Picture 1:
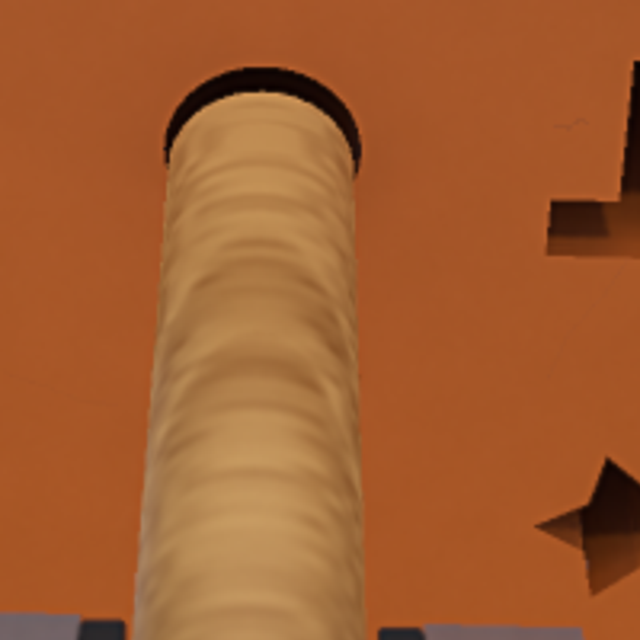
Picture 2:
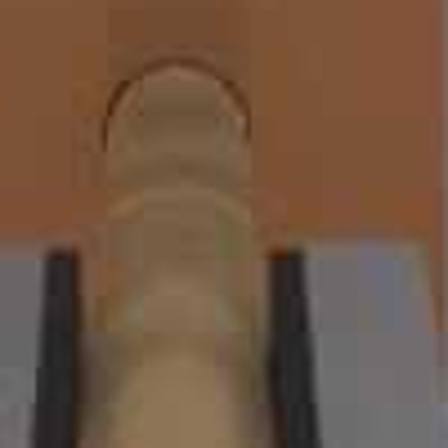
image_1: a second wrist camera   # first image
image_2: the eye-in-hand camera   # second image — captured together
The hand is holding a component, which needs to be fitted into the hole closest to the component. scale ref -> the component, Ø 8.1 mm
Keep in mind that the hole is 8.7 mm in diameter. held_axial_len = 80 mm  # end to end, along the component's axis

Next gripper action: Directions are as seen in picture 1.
It's lined up and straight, so push it straight in.
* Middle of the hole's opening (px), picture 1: [262, 151]
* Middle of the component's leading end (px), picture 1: [260, 170]
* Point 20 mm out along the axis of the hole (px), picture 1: [253, 438]
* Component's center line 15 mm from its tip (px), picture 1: [255, 383]
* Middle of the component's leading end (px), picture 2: [177, 133]
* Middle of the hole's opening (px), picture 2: [176, 132]
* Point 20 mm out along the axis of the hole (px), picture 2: [177, 250]
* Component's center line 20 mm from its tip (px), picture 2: [177, 251]
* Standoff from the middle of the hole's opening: 1.2 mm
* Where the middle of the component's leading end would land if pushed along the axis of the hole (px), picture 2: [177, 128]
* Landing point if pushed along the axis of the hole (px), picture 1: [261, 156]
